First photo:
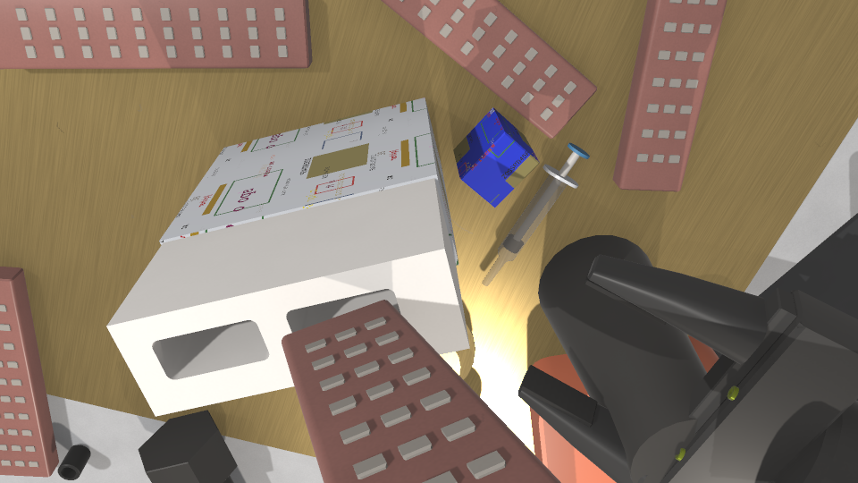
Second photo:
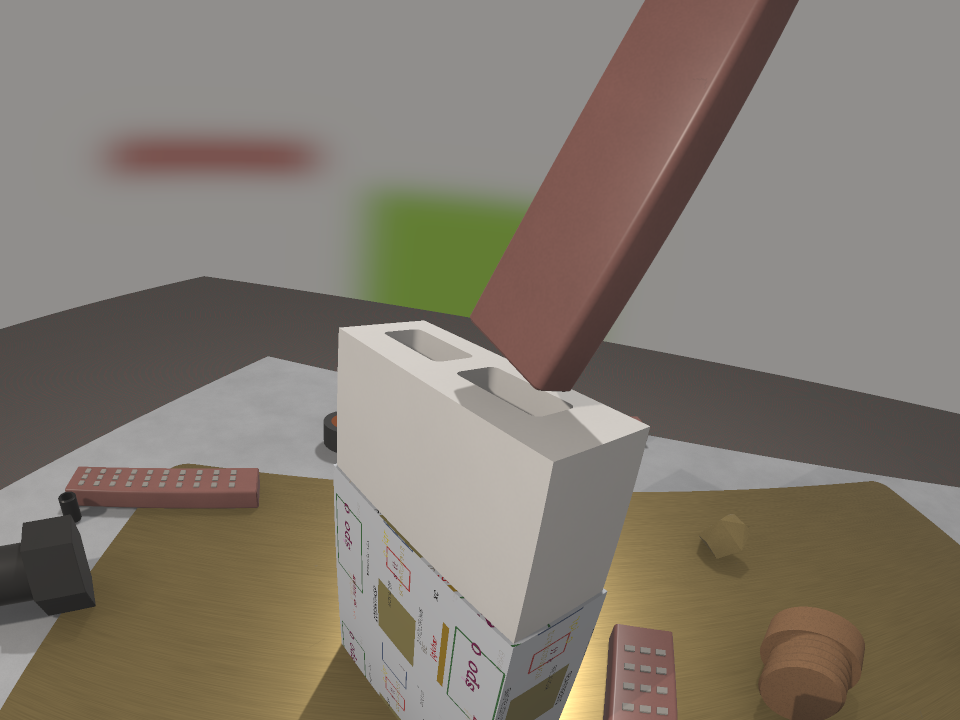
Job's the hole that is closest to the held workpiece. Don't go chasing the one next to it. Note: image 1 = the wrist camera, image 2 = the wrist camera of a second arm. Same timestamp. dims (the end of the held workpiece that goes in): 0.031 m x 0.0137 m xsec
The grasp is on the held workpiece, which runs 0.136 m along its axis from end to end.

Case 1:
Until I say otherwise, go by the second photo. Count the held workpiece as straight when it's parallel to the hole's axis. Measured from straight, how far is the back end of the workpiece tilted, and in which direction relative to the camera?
5.2°, toward the camera
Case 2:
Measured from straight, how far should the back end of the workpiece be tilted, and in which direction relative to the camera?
5.2°, away from the camera
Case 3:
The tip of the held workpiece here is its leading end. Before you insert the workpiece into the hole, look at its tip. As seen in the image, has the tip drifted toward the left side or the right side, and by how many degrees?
The left side, 21.2 degrees
